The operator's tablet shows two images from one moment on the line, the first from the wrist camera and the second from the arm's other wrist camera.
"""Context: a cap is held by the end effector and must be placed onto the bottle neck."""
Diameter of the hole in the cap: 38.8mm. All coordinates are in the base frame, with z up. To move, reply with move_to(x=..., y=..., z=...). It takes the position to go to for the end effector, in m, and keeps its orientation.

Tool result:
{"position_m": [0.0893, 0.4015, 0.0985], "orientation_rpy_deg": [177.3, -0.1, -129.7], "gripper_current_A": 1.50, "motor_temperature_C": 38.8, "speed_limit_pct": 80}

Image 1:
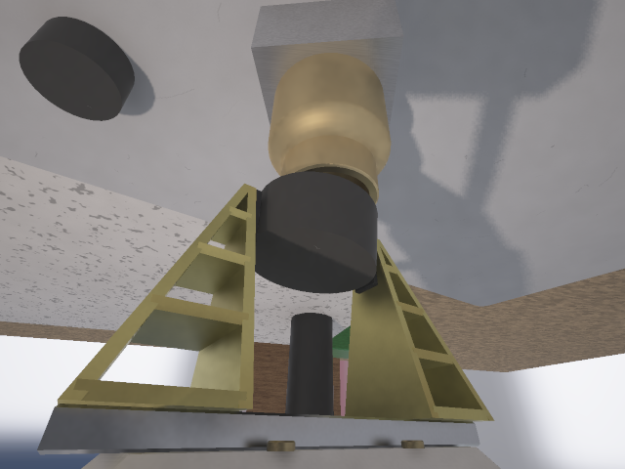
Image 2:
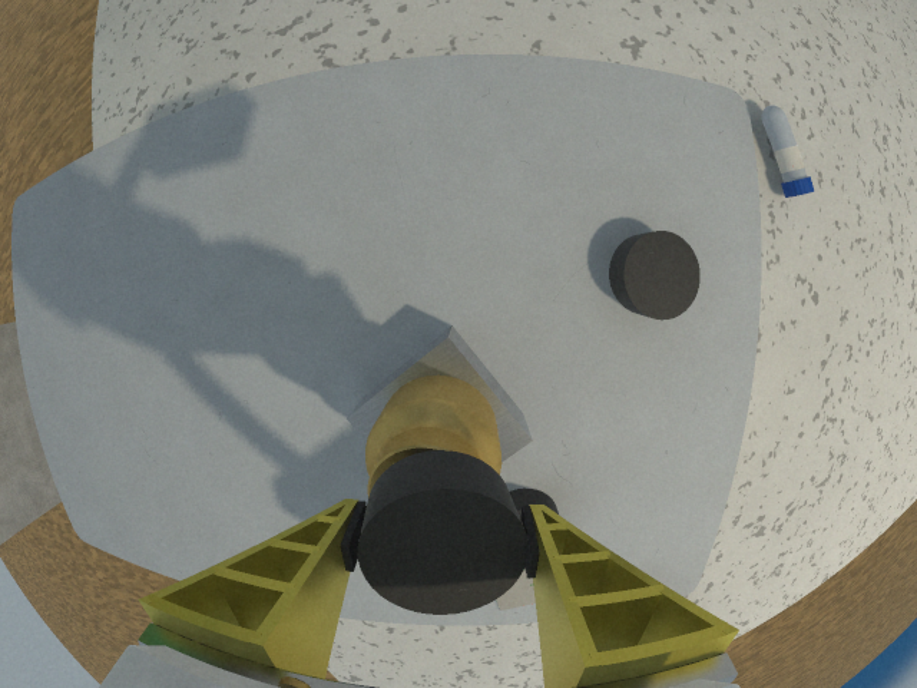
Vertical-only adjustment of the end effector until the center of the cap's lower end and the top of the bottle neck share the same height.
move_to(x=0.0893, y=0.4015, z=0.0900)
